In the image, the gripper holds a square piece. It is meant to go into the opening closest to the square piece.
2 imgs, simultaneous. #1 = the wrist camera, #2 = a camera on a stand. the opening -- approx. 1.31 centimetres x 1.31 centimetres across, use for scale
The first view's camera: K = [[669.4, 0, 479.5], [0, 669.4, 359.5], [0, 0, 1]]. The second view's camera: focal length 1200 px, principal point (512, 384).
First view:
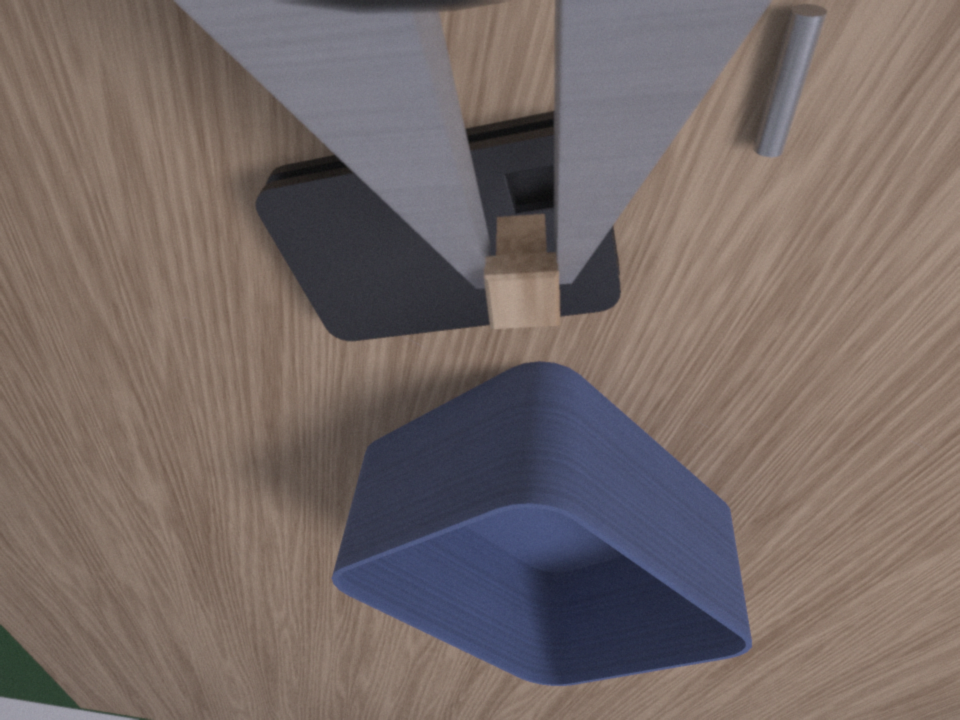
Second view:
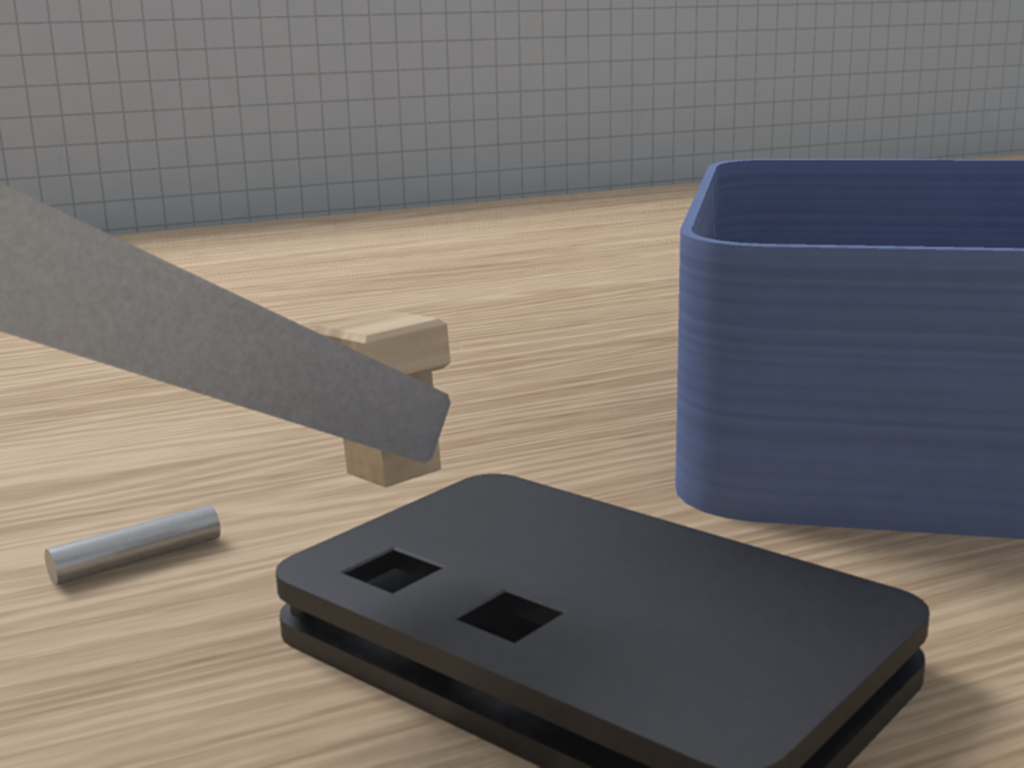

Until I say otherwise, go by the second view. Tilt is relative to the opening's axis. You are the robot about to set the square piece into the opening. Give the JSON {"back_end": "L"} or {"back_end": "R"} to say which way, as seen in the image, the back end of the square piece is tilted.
{"back_end": "L"}
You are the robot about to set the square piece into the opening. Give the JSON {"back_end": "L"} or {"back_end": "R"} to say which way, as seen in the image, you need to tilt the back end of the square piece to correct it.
{"back_end": "R"}
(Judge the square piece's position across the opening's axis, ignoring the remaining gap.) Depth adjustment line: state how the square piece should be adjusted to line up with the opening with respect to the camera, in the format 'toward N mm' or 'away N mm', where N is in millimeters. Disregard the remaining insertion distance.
away 1 mm
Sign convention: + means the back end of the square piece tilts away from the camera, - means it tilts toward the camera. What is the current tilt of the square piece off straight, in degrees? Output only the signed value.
+3
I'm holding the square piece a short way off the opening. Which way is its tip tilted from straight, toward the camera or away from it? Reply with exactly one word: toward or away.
toward
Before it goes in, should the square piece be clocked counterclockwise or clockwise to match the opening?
counterclockwise
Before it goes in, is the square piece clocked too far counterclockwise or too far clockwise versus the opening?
clockwise
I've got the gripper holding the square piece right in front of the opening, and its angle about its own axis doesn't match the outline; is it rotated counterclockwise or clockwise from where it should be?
It's rotated 9° clockwise from where it should be.
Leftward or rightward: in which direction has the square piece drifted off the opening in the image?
Rightward
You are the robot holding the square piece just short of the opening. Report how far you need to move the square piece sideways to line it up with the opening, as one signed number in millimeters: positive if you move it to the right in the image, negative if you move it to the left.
-1 mm
